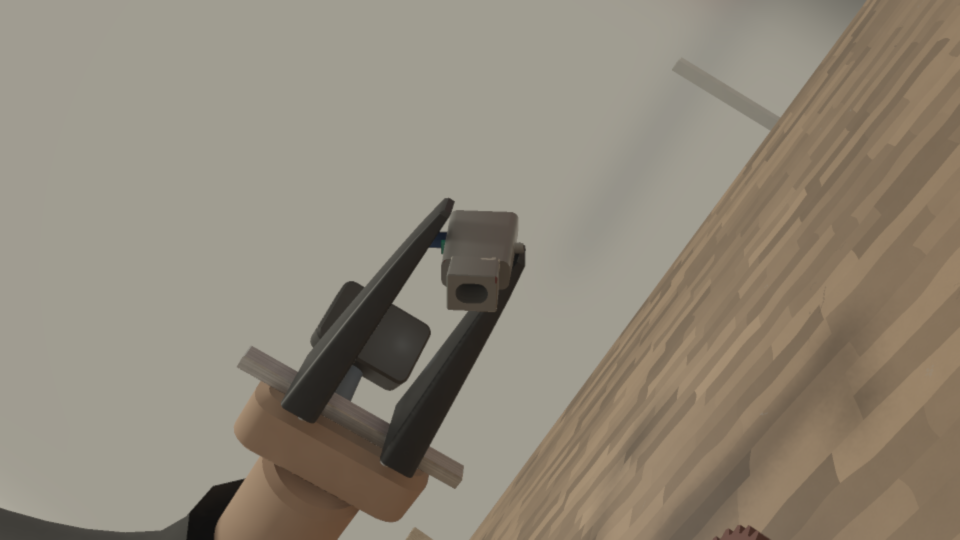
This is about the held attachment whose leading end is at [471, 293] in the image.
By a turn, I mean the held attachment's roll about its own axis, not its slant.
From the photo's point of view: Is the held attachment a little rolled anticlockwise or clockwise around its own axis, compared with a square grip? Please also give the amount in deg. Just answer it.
32° anticlockwise
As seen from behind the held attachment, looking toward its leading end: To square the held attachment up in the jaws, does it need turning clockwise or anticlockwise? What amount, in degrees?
32° anticlockwise
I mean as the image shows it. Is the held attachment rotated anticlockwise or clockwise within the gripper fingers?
anticlockwise
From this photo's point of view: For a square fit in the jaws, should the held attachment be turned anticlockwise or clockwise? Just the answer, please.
clockwise
